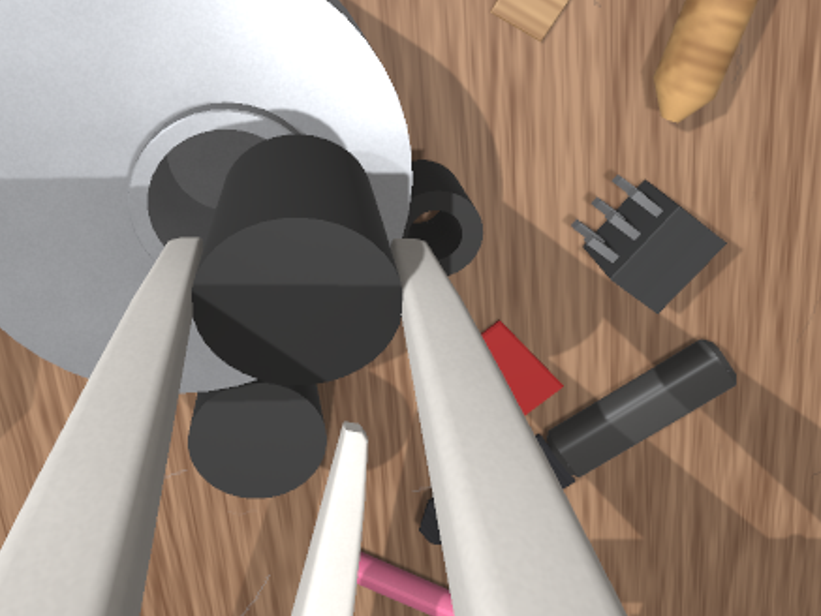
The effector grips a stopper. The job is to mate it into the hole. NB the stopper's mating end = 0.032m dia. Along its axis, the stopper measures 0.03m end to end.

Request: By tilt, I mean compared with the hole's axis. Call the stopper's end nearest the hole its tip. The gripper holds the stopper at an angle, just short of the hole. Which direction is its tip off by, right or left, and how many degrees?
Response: Right, 2 degrees
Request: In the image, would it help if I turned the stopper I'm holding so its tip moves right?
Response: No
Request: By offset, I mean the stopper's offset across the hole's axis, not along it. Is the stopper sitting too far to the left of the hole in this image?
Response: No
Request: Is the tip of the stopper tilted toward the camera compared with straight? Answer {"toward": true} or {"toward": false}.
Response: {"toward": true}
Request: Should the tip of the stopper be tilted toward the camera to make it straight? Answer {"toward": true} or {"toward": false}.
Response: {"toward": false}
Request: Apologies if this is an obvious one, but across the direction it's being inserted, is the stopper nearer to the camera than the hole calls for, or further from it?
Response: nearer
